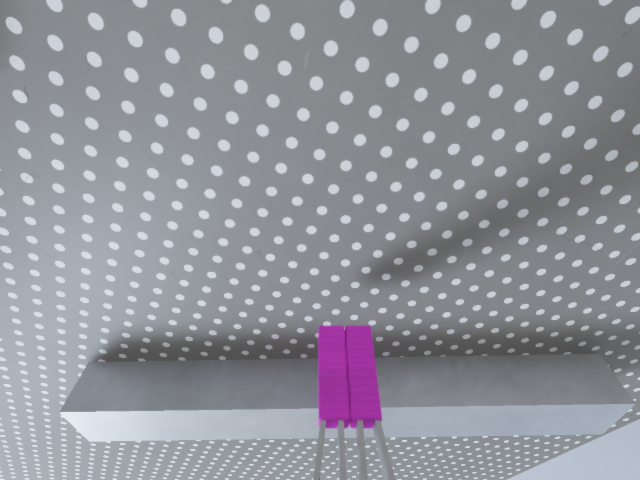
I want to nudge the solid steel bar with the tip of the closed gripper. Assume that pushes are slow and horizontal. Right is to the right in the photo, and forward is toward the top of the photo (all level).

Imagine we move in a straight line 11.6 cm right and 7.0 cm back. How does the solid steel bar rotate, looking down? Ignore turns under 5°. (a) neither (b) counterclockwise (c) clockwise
c

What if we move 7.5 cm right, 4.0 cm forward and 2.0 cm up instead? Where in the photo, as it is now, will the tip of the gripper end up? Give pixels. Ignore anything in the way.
[628, 300]

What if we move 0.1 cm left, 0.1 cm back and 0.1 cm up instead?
[342, 333]

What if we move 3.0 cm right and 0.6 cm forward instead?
[423, 319]

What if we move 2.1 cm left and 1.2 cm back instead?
[291, 349]

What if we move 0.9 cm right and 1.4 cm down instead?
[363, 303]
